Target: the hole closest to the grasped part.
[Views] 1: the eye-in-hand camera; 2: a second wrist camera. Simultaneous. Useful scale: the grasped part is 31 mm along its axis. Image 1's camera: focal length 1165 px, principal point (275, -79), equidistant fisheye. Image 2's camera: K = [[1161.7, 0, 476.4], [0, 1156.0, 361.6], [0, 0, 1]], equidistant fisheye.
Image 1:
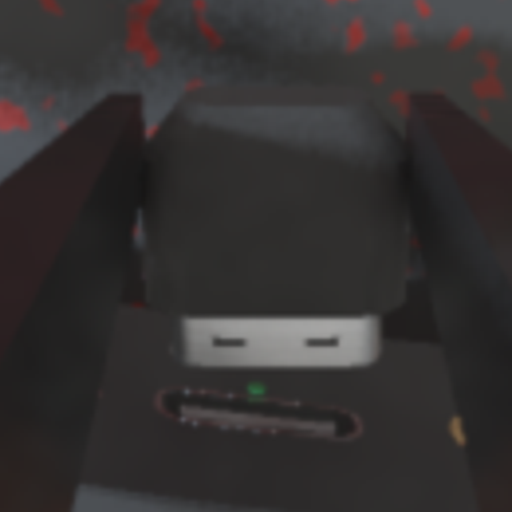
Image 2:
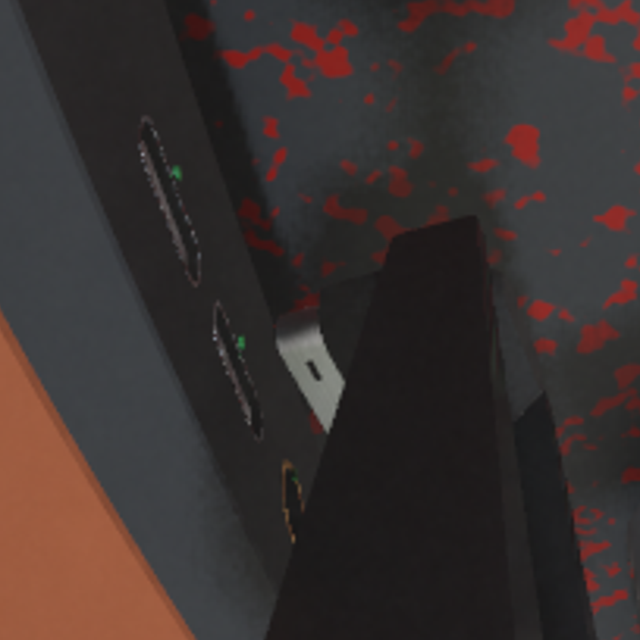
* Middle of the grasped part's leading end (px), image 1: (275, 352)
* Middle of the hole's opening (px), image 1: (259, 414)
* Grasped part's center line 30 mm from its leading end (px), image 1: (275, 100)
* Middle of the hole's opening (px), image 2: (238, 374)
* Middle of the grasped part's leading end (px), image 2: (309, 383)
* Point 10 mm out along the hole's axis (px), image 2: (307, 362)
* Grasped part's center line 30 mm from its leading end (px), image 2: (520, 334)
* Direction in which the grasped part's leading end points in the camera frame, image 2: [-0.95, 0.22, 0.21]
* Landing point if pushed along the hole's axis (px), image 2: (237, 395)
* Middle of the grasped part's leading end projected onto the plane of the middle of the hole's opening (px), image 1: (260, 430)
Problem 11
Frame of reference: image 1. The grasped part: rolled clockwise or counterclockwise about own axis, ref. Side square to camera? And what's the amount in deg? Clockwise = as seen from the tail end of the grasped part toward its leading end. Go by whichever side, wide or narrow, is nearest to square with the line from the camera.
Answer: 0°
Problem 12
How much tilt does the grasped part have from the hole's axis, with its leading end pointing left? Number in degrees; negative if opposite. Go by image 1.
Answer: -9
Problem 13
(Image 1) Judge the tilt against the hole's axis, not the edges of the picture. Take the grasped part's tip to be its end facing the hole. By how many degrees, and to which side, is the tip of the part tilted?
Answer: 9° to the right
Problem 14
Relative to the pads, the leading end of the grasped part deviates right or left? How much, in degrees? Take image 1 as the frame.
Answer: 0°
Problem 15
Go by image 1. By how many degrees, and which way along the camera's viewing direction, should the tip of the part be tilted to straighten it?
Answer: 6° toward the camera
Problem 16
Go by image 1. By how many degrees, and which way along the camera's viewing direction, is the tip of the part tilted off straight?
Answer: 6° away from the camera
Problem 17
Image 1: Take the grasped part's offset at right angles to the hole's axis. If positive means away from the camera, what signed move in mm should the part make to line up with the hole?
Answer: +4 mm
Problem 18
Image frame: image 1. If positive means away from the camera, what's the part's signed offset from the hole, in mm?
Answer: -4 mm
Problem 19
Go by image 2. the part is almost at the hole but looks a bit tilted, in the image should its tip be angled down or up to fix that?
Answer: its tip should be angled up.
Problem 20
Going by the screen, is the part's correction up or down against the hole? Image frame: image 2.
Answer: The correction is up on the screen.
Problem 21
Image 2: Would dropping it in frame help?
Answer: No
